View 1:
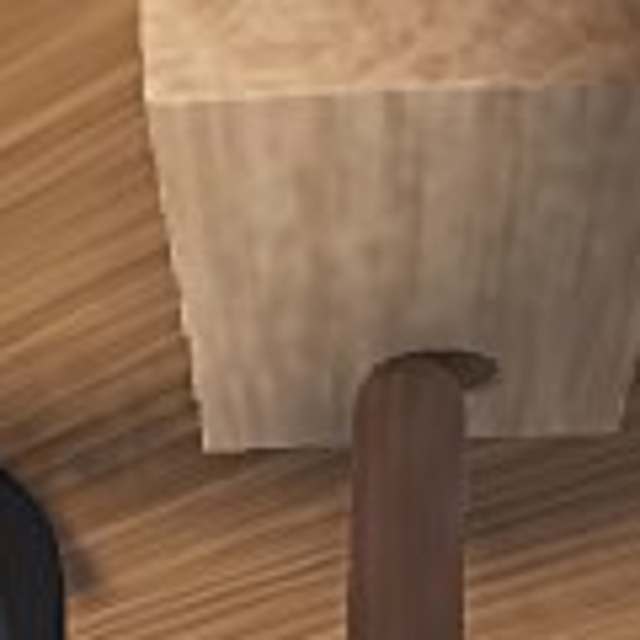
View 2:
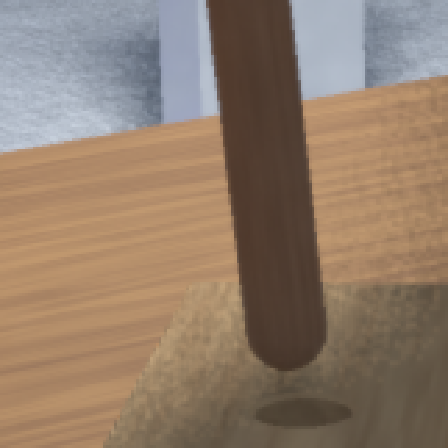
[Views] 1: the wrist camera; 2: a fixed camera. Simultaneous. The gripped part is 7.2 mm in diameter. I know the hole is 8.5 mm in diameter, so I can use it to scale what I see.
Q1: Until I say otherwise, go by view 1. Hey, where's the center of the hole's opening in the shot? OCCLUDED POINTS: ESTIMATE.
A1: [434, 378]

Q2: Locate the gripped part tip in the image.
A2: [410, 363]

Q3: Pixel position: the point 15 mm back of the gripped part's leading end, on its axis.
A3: [406, 581]

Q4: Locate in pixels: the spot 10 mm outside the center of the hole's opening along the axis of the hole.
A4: [444, 516]

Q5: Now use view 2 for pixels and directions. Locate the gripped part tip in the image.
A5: [290, 368]

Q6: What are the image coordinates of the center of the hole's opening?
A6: [303, 409]

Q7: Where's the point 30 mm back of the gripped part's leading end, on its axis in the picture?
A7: [252, 38]

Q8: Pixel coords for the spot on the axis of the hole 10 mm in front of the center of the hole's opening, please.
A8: [299, 300]

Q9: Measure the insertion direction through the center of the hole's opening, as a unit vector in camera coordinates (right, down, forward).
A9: [0.01, 0.94, 0.34]

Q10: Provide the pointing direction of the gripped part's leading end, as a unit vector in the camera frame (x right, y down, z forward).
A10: [0.09, 0.94, 0.33]

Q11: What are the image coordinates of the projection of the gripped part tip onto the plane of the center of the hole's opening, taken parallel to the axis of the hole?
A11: [291, 385]

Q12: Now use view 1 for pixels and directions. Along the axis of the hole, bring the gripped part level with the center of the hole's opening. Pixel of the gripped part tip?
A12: [409, 340]

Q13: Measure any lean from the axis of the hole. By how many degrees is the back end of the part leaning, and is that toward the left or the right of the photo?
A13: 4.6°, toward the left.

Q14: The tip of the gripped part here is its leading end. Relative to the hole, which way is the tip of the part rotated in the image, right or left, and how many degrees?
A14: Right, 4.6 degrees

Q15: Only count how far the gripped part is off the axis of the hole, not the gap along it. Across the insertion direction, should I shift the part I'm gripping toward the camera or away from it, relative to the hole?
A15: I should shift it away from the camera.

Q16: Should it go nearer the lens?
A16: No

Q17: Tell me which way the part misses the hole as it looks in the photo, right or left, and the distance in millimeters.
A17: Left, 1.5 millimeters

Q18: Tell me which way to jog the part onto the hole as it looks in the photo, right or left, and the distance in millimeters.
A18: Right, 1.5 millimeters

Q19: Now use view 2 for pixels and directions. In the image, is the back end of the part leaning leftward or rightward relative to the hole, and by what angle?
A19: Leftward, 4.6°
